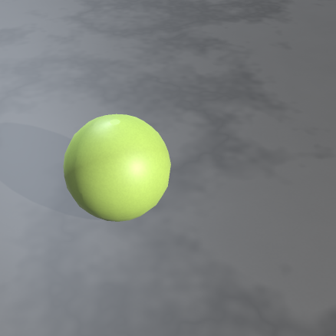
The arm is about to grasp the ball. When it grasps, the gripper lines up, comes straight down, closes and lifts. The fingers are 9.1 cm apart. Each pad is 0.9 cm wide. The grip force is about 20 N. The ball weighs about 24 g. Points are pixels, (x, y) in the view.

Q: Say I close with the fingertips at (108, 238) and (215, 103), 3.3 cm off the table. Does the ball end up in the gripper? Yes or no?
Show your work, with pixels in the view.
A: Way in: clear.
Between the pads: nothing. They close 0.2 cm to the side of it.
Answer: No
